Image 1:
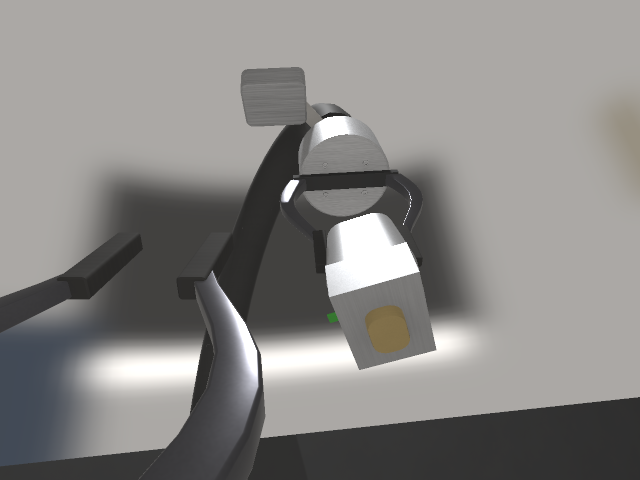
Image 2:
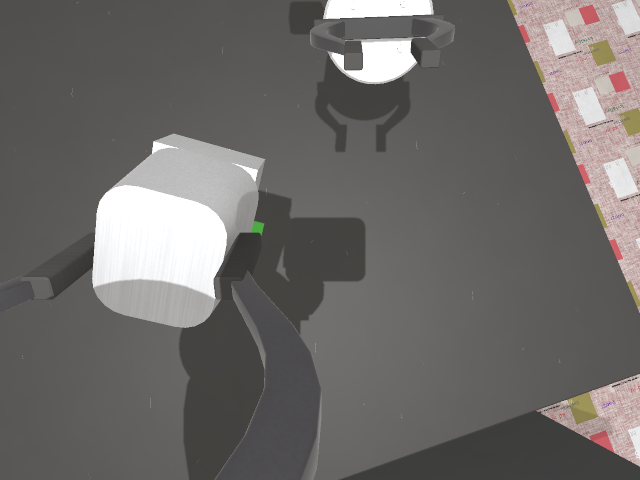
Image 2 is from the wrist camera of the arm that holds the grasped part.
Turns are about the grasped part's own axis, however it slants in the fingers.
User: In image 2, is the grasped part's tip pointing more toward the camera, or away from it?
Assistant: Away

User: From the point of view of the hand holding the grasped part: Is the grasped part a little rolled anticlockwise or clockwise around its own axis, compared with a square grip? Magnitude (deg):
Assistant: 16° clockwise

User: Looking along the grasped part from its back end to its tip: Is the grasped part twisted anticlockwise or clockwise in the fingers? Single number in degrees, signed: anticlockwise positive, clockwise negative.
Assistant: -16

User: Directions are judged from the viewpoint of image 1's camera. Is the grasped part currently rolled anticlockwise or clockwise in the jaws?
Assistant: Anticlockwise

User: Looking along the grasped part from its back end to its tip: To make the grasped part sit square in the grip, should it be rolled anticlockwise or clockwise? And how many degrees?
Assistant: 16° anticlockwise
